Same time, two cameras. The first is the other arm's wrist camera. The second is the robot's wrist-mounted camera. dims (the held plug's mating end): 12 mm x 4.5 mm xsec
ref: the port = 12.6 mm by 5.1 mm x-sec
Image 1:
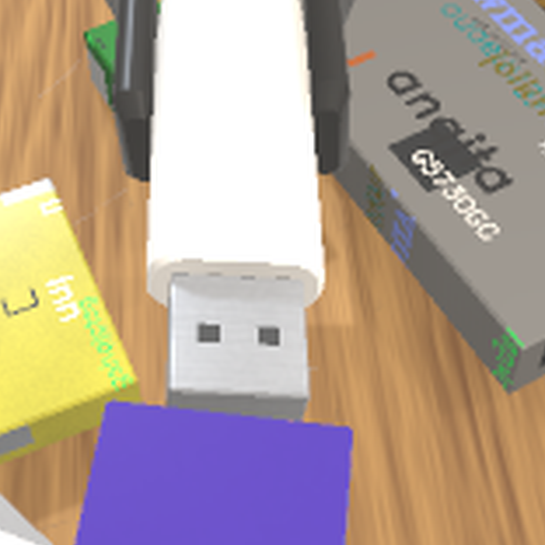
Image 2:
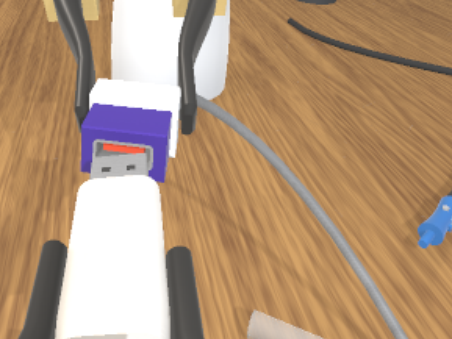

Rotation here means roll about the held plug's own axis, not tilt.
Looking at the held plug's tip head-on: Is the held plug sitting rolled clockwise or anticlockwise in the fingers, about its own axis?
clockwise
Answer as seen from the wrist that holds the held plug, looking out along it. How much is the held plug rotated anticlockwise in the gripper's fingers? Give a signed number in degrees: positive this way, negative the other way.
9
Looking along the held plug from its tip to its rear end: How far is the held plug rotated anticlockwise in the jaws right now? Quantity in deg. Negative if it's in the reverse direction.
-9
